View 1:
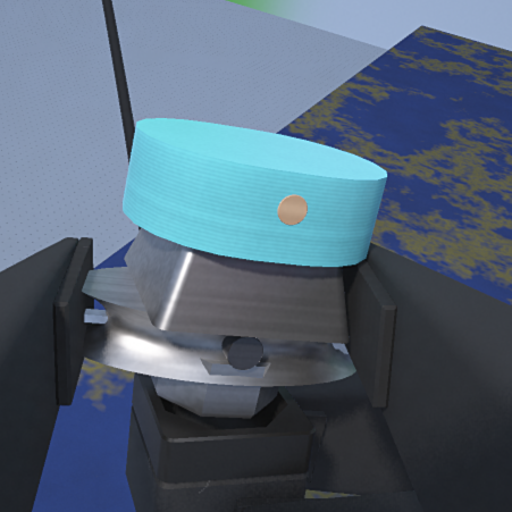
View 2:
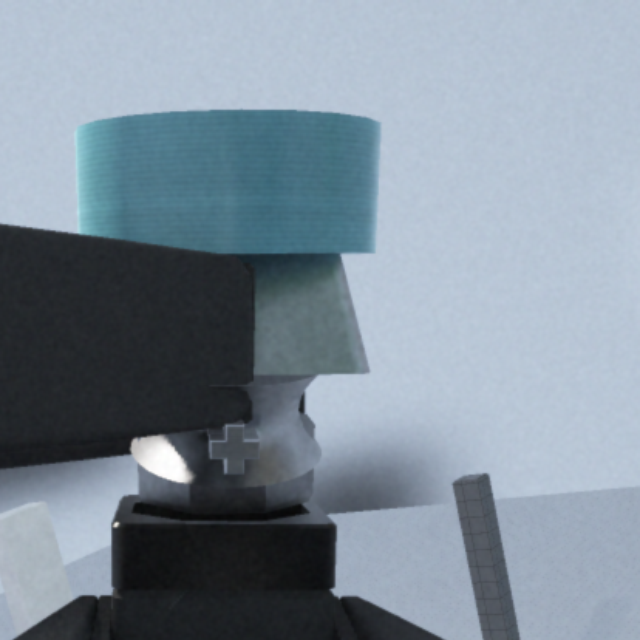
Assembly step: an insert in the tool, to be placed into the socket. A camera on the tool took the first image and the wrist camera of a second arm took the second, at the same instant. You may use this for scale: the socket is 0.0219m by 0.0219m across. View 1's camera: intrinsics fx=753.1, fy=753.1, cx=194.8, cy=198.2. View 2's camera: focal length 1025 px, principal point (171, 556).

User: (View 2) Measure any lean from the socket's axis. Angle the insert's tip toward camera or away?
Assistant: toward
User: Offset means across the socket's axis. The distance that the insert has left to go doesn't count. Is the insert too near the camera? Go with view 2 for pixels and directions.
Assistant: No
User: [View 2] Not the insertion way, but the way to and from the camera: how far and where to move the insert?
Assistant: 2.0 mm closer to the camera
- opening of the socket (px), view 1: (220, 393)
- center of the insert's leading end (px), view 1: (209, 385)
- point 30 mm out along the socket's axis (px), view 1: (240, 230)
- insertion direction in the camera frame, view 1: [-0.10, 0.96, 0.25]
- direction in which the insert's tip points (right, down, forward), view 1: [-0.19, 0.95, 0.24]
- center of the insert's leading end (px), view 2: (224, 494)
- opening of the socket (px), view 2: (219, 507)
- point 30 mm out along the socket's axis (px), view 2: (222, 262)
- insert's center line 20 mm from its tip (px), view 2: (224, 335)
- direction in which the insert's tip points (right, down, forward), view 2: [0.01, 0.96, 0.28]
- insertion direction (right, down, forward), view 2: [0.00, 0.98, 0.19]
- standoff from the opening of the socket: 1.4 mm
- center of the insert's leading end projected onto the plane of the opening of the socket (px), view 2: (224, 505)
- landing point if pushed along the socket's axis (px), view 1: (208, 392)
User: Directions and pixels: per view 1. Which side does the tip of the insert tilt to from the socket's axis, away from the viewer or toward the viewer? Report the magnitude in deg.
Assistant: toward, 1 degree
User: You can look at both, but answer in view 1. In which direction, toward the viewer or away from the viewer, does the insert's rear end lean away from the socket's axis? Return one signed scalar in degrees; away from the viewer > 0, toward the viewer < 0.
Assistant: 1
